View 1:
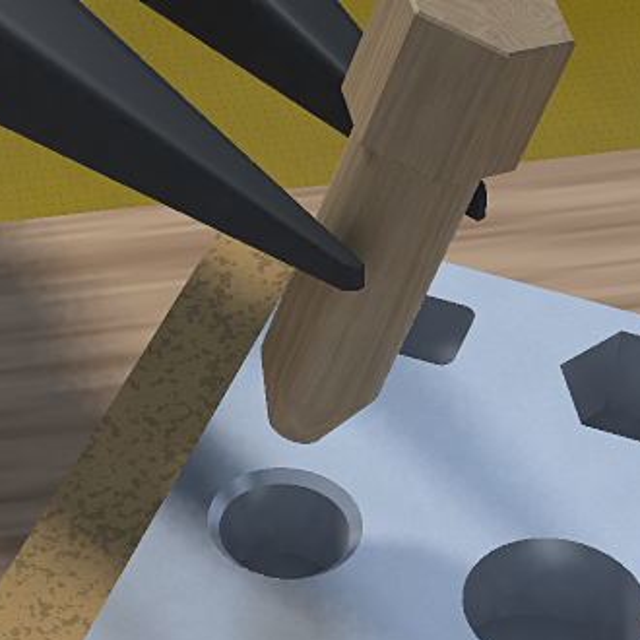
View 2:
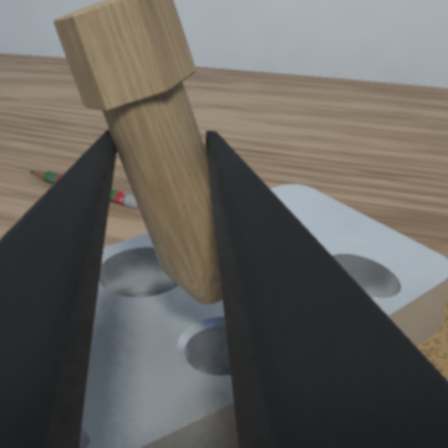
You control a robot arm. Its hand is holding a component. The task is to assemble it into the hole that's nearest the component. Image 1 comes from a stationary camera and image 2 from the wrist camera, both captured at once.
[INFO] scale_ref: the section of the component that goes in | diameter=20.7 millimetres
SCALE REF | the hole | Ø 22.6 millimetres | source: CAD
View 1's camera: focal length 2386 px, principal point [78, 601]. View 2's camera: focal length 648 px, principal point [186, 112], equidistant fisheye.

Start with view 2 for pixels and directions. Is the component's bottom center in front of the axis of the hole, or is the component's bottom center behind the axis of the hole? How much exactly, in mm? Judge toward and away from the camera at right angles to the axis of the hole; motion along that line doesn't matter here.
in front, 2.4 mm

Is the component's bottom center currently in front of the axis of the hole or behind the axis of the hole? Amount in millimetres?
in front, 2.4 mm

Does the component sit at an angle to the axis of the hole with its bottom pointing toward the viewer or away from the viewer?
toward

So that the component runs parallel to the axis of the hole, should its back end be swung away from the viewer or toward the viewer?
toward

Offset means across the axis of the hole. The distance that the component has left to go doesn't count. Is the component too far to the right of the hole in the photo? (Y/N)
N

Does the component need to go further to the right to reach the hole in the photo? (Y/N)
Y

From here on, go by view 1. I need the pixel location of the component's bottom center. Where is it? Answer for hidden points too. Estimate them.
[295, 424]

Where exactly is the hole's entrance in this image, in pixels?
[285, 522]

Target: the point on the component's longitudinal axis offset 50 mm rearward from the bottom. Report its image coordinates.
[404, 180]

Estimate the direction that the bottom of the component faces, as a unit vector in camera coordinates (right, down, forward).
[-0.27, 0.69, 0.67]

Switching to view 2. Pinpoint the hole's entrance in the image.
[223, 344]

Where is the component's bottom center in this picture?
[213, 294]

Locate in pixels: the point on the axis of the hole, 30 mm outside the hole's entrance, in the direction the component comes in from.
[220, 259]

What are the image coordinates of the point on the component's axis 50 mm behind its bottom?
[152, 124]

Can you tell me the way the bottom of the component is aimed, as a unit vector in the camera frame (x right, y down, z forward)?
[0.31, 0.92, 0.23]

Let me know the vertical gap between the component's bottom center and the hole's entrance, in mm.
20.2 mm

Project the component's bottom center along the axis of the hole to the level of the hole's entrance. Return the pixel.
[215, 350]

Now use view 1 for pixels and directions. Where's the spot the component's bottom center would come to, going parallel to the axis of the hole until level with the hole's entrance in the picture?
[288, 508]
